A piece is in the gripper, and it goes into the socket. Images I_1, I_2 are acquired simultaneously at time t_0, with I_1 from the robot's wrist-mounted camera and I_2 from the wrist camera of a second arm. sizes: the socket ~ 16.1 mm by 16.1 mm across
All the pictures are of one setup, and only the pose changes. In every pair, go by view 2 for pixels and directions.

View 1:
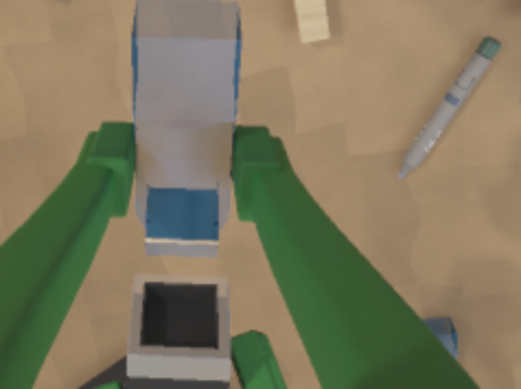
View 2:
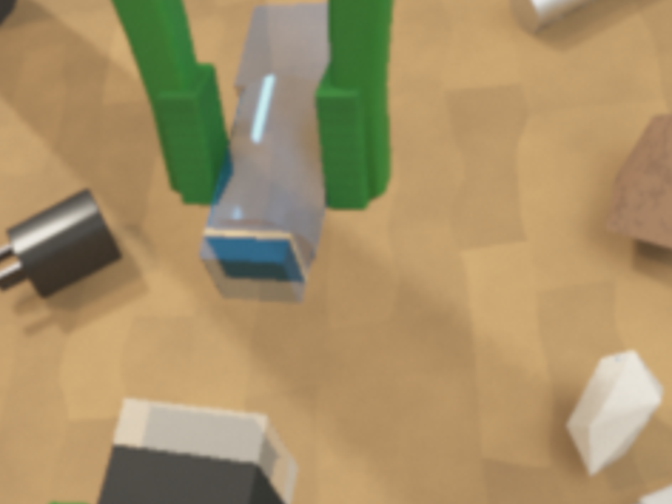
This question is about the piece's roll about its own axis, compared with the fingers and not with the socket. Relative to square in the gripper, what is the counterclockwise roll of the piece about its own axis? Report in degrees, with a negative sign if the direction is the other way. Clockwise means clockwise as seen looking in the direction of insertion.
0
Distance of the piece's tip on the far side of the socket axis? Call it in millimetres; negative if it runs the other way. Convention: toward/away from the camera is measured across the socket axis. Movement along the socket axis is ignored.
0.0
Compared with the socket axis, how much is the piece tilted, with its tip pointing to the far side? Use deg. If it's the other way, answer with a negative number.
0
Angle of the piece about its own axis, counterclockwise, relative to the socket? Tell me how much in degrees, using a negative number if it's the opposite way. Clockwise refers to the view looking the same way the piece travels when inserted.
0
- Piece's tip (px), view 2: (250, 281)
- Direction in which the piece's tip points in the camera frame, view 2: [-0.24, 0.93, -0.30]

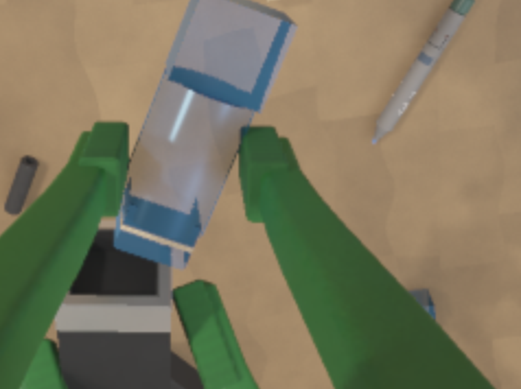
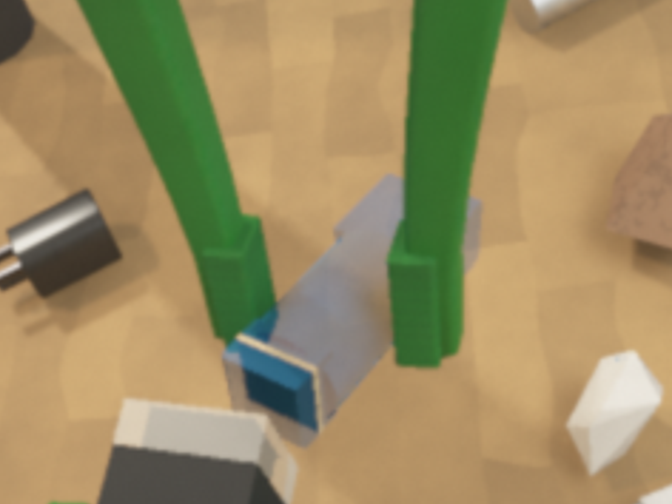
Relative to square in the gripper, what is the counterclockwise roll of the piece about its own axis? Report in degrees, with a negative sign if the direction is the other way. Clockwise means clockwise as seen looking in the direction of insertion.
4
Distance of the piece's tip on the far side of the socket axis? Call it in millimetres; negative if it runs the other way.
-2.0
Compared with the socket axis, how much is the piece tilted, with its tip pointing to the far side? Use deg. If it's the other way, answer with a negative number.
-13
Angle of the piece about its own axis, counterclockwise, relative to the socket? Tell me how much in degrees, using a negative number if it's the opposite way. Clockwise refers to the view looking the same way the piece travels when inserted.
-2
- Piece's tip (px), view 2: (262, 403)
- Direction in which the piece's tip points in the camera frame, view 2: [-0.63, 0.65, -0.41]

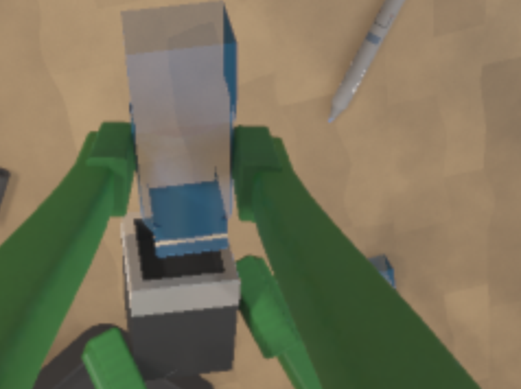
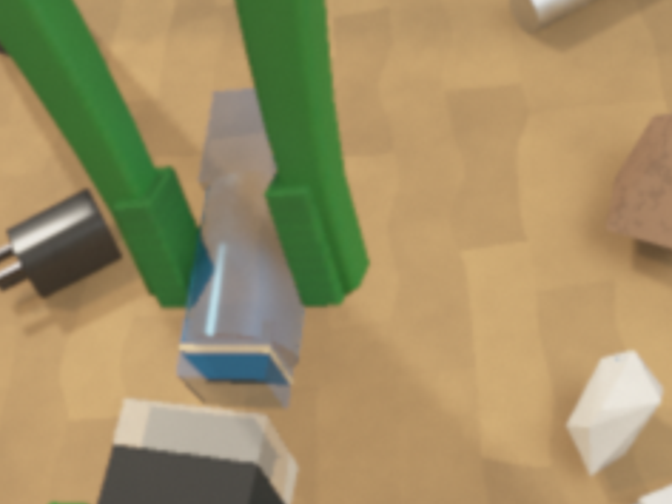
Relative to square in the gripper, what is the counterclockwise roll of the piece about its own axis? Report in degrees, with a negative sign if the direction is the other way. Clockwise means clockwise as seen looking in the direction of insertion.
9
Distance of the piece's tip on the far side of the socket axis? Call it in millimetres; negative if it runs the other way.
-1.6
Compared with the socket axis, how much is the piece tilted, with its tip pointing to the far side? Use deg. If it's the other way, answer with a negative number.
2
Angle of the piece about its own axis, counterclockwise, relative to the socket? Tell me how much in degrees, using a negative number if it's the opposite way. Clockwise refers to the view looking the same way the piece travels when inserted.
-1
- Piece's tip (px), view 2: (233, 393)
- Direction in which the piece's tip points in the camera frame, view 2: [-0.16, 0.95, -0.27]
